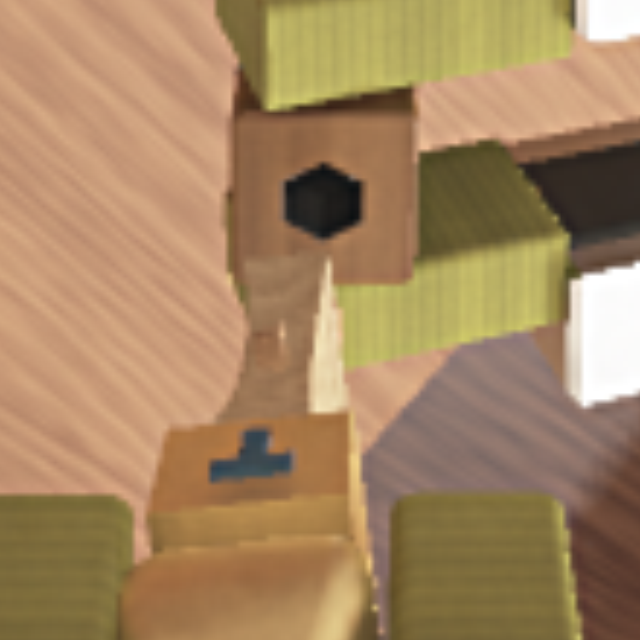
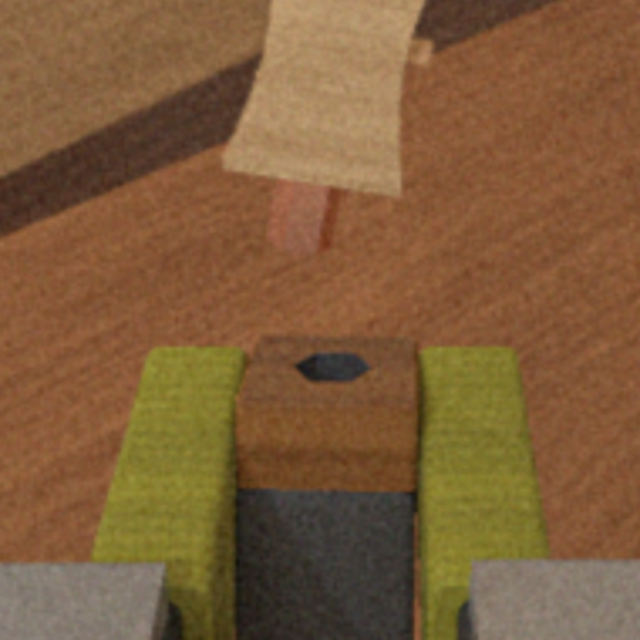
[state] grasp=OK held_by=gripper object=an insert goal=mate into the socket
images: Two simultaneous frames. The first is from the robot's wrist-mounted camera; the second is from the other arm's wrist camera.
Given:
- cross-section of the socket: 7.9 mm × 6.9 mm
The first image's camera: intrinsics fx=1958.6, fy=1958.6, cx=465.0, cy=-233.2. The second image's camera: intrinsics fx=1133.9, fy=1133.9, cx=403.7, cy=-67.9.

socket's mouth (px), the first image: (323, 202)
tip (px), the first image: (305, 320)
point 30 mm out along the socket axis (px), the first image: (316, 421)
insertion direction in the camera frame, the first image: [-0.05, -0.33, 0.94]
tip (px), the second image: (298, 245)
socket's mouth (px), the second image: (332, 366)
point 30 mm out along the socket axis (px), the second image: (337, 76)
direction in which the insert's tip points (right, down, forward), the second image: [-0.18, 0.98, 0.01]
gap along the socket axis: 12.2 mm
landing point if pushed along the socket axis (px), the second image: (296, 360)
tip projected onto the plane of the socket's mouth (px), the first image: (309, 239)
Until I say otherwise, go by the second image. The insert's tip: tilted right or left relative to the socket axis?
left
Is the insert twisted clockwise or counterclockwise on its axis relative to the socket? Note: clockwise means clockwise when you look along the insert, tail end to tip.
counterclockwise
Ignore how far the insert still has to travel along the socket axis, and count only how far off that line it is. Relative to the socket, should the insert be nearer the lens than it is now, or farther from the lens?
Nearer
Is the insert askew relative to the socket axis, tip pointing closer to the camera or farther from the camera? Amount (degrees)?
1° closer
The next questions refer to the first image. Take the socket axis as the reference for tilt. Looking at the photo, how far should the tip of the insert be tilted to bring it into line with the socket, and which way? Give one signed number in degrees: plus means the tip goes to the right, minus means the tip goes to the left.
-2°
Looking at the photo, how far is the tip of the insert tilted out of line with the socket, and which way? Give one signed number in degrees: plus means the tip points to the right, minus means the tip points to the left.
2°
